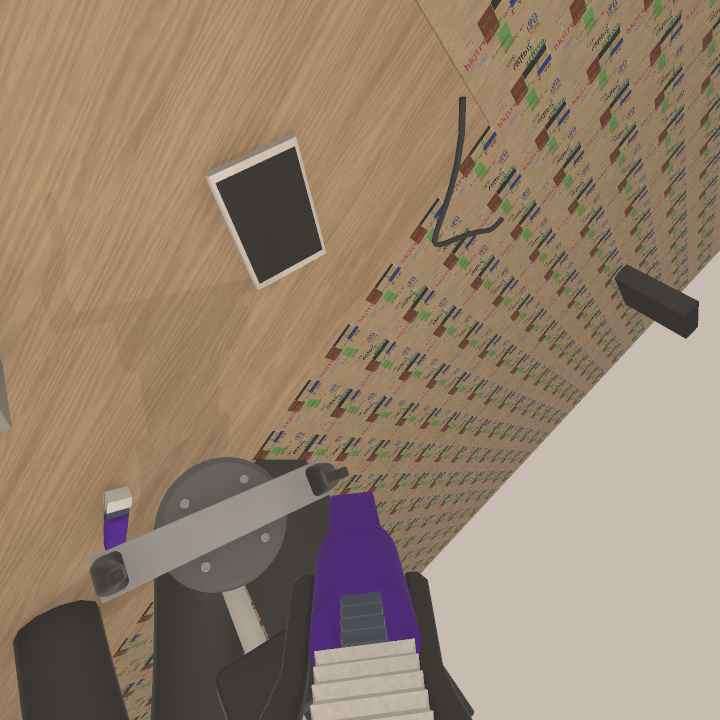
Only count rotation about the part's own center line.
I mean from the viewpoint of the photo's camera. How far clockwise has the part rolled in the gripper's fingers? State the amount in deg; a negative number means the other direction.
-4.6
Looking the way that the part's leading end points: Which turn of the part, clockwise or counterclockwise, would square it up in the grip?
Clockwise
